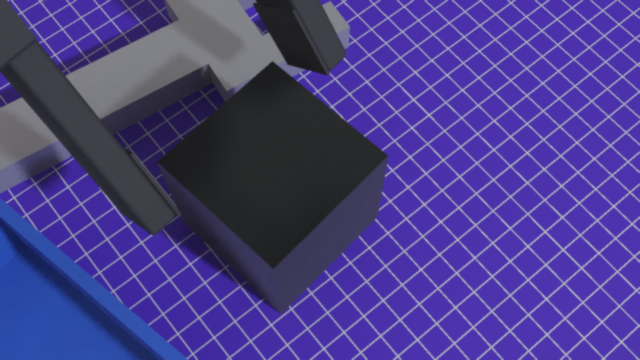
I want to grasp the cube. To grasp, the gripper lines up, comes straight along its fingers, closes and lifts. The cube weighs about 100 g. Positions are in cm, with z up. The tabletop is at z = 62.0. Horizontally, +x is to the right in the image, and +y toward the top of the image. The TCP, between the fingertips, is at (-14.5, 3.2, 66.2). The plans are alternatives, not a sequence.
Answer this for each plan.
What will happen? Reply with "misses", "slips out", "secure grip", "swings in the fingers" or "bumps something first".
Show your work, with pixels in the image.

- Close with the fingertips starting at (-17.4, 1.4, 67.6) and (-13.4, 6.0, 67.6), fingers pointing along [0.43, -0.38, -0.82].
Open fingertips: (125, 170) and (273, 32)
Their height above the table: 5.6 cm
Way in: clear.
Between the pads: nothing. They close 0.7 cm short of it.
Answer: misses

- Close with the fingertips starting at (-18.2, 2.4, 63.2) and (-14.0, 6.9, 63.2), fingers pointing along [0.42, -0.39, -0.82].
Open fingertips: (134, 198) and (262, 81)
Their height above the table: 1.2 cm
Way in: a finger hits the wrench at (237, 60).
Answer: bumps something first

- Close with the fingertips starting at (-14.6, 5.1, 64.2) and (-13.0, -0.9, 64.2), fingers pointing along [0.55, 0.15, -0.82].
Open fingertips: (241, 113) and (285, 283)
Their height above the table: 2.2 cm
Way in: a finger hits the cube at (264, 260).
Answer: bumps something first

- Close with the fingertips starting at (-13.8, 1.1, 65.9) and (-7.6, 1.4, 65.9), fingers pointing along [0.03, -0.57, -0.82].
Open fingertips: (259, 204) and (465, 194)
Their height above the table: 3.9 cm
Way in: a finger hits the cube at (254, 134).
Answer: bumps something first
